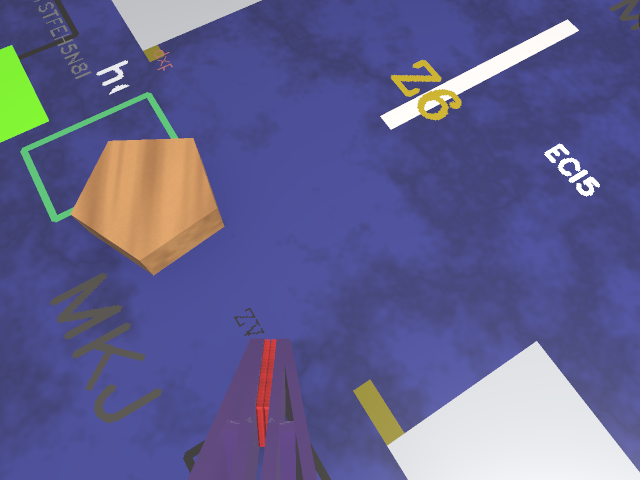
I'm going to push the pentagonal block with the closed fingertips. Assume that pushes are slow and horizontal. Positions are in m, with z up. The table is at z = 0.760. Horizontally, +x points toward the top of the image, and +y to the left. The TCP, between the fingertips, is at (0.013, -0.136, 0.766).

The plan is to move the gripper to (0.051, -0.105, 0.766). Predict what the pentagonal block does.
It slides along with almost no turn.

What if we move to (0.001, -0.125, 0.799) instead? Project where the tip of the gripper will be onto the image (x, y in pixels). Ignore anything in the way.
(195, 395)
